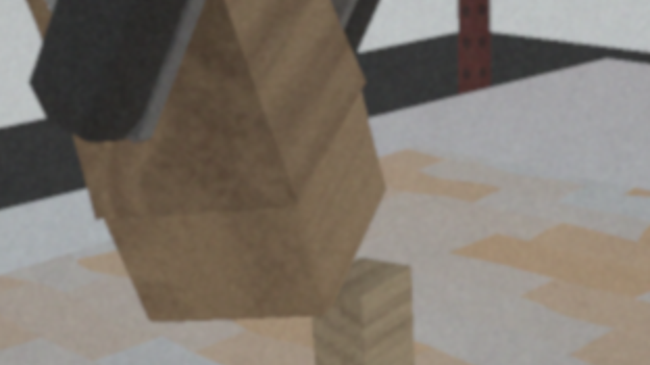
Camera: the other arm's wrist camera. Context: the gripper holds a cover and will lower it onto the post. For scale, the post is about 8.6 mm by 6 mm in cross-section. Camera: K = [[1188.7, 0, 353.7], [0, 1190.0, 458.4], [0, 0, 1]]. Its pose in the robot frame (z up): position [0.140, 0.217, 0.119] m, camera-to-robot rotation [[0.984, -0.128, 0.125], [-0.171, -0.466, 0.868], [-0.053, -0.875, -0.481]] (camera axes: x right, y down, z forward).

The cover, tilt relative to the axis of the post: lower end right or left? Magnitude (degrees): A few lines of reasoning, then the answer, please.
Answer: Lower end at (271, 253)
10 mm back along its center line: (236, 152)
If it were straight, that would be at (261, 139)
The difference has a component of 24.8 px left
At about 11.94 px/mm, that's 24.8 / 11.94 = 2.1 mm
Its top leans asin(2.1 / 10) = 12° that way, so its lower end points right
Final answer: 12° right
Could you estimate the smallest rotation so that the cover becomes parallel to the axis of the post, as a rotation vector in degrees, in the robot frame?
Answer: [-11, 13, 0]
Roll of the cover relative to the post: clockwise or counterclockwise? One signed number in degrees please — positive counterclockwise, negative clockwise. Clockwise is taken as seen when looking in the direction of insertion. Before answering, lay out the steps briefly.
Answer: Across its lower end, its midline runs from (186, 258) to (361, 247)
Matched to the post, that would run from (199, 242) to (350, 264)
So it's rolled about 17° counterclockwise
Final answer: 17
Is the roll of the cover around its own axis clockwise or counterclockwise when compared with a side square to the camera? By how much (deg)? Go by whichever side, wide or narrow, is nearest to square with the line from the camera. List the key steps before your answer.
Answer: Across its lower end, its midline runs from (186, 258) to (361, 247)
Square to the camera, that would run from (179, 285) to (362, 221)
So it's rolled about 29° clockwise
Final answer: 29° clockwise
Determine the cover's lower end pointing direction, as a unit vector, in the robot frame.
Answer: [0.23, 0.18, -0.96]
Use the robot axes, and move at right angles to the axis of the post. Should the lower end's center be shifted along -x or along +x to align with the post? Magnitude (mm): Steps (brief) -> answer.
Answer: Move right ≈ 8.0 mm, along [0.99, -0.12, 0.00]
Move to the far side ≈ 3.1 mm, along [0.12, 0.99, 0.00]
x: 8.0 × 0.99 + 3.1 × 0.12 = 8.3 mm
Final answer: 8.3 mm +x
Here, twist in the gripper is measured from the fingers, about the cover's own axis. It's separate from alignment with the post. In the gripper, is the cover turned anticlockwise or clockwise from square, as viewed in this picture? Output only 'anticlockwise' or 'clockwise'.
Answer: clockwise
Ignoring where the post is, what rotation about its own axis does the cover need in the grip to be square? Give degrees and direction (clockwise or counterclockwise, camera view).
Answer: 3° counterclockwise
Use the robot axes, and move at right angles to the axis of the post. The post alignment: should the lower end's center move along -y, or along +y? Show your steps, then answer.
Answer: Move right ≈ 8.0 mm, along [0.99, -0.12, 0.00]
Move to the far side ≈ 3.1 mm, along [0.12, 0.99, 0.00]
y: 8.0 × -0.12 + 3.1 × 0.99 = 2.1 mm
Final answer: +y
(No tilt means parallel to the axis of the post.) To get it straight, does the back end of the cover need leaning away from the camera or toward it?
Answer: Away from the camera
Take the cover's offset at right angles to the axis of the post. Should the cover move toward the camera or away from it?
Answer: away
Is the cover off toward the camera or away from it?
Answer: toward
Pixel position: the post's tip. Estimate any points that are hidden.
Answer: (360, 275)
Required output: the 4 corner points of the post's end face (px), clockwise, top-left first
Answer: (307, 285), (360, 256), (413, 266), (361, 296)
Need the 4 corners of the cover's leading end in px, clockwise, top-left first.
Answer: (223, 199), (390, 185), (329, 318), (144, 325)
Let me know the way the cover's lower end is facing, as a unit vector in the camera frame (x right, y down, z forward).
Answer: [0.25, 0.72, 0.65]
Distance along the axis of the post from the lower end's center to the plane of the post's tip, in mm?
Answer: 3.8 mm
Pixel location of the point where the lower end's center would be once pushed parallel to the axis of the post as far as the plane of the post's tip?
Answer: (274, 293)
